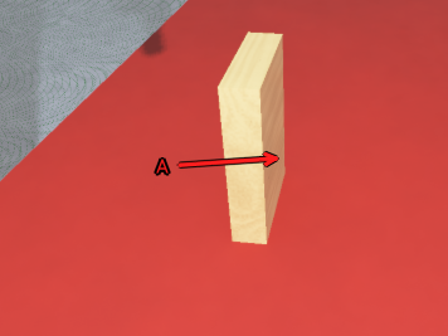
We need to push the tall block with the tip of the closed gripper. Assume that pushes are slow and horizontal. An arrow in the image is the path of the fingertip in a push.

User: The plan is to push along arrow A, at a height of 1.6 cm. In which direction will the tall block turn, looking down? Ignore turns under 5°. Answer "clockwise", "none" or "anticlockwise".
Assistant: clockwise
